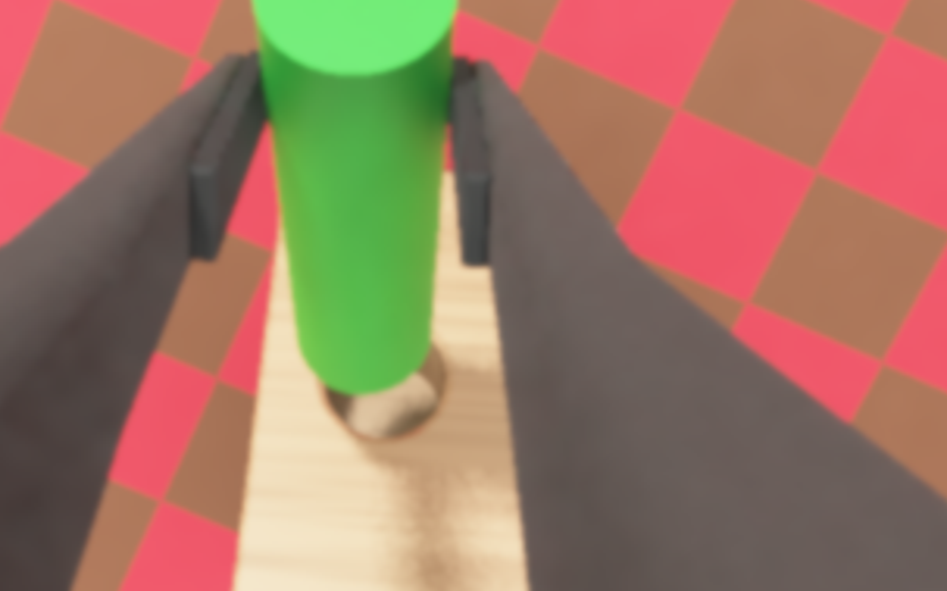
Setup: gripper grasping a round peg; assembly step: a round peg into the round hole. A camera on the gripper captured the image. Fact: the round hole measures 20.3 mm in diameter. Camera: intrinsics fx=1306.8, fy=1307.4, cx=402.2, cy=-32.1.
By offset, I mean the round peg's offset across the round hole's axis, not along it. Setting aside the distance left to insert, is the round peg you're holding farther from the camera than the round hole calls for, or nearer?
Nearer

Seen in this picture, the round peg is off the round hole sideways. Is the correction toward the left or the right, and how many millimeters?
Toward the right, 3.0 mm
